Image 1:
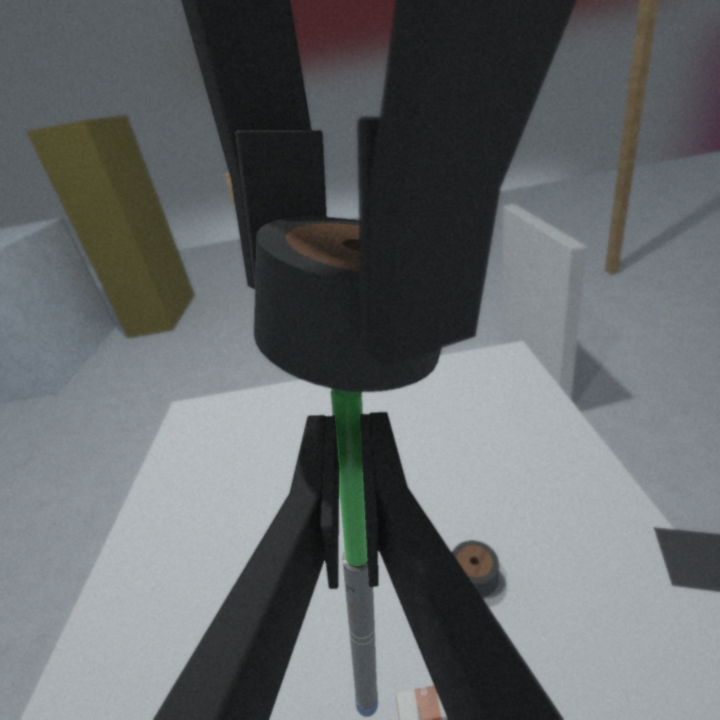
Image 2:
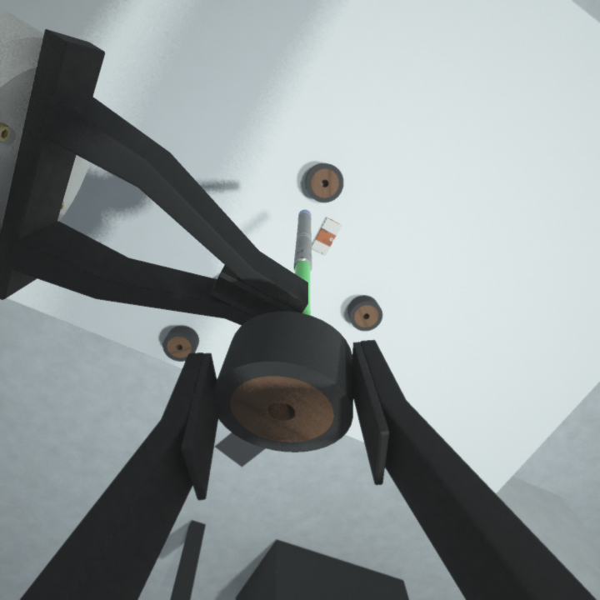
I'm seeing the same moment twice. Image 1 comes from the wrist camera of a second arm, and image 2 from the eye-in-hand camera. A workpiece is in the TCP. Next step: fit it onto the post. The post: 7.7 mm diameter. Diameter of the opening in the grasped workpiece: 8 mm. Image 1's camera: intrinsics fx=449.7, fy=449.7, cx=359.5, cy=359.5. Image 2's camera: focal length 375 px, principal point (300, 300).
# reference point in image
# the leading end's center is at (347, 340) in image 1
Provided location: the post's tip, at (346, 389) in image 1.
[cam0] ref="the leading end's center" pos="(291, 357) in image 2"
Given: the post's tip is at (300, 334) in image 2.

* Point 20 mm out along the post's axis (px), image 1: (341, 313)
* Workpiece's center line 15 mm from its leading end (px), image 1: (357, 275)
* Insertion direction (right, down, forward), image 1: [0.04, 0.85, 0.53]
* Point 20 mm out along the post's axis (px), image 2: (298, 368)
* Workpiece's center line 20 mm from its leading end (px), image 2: (282, 408)
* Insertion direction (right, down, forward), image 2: [0.02, -0.45, 0.89]
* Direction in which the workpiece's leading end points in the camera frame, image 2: [0.11, -0.59, 0.80]
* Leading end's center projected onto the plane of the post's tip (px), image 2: (292, 333)
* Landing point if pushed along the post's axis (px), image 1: (350, 394)

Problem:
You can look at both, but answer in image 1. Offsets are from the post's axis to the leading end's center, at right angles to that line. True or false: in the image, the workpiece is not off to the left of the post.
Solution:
True

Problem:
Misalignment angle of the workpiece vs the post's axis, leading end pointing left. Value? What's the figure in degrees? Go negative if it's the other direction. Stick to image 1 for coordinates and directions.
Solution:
11

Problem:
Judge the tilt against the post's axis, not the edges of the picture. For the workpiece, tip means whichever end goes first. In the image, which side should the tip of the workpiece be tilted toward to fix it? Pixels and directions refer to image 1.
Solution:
Right

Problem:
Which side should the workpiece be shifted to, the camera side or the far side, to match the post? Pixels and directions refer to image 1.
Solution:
The far side, 2 mm.

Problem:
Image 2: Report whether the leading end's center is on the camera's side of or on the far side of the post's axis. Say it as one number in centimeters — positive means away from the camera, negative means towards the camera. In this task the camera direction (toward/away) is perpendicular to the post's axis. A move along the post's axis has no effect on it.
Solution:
0.0
